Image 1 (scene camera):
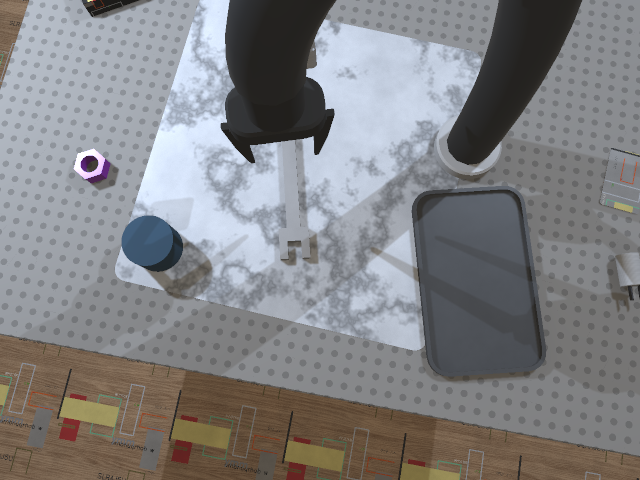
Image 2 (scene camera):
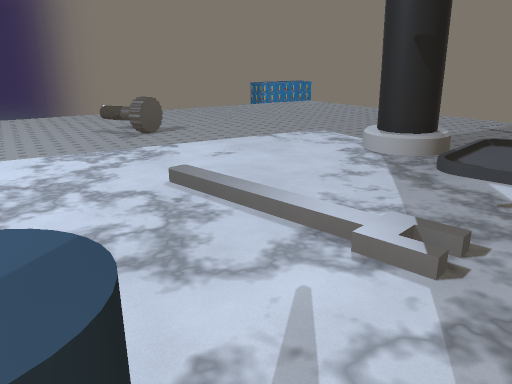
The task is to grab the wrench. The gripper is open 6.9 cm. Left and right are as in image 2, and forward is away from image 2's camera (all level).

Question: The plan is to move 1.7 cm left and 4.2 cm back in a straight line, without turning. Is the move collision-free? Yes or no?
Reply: Yes
